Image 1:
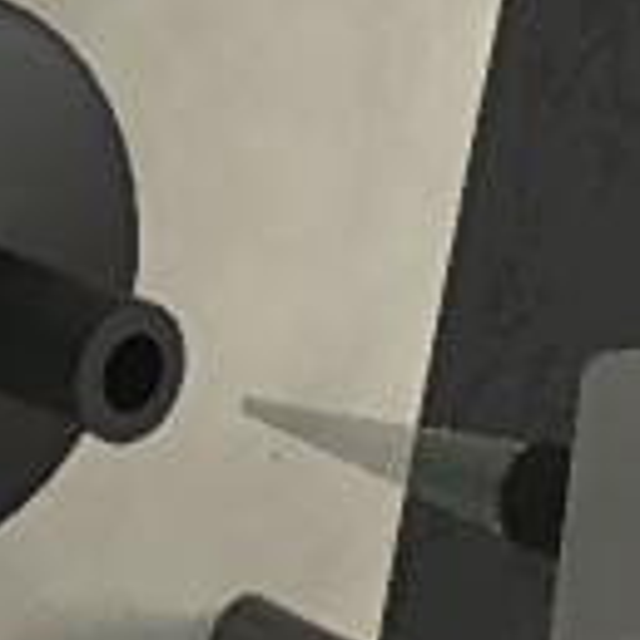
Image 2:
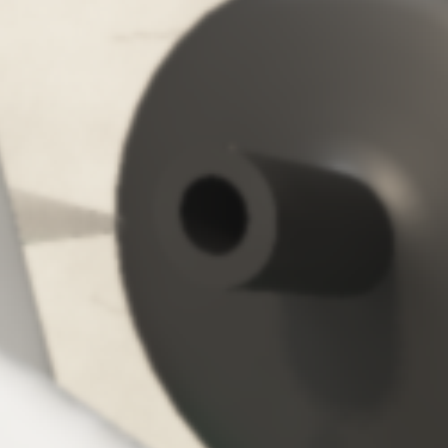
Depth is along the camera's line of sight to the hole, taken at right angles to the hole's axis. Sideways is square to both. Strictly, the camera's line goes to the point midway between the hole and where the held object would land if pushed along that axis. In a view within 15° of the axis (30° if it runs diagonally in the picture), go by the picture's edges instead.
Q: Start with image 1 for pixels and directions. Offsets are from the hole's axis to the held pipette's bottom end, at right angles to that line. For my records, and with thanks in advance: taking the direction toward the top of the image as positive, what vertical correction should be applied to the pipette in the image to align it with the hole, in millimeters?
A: -0.9 mm
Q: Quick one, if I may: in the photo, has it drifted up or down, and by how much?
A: Up, 0.9 mm
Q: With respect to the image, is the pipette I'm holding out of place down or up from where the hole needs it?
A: up
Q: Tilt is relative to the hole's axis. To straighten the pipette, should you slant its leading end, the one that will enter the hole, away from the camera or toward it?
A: toward
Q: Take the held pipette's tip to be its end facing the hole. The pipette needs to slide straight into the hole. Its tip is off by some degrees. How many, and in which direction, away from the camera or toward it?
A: 2 degrees, away from the camera.
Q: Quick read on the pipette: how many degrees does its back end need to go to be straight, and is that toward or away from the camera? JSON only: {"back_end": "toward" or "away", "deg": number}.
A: {"back_end": "away", "deg": 2}
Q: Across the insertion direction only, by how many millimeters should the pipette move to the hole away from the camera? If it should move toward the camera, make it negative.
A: +2.3 mm
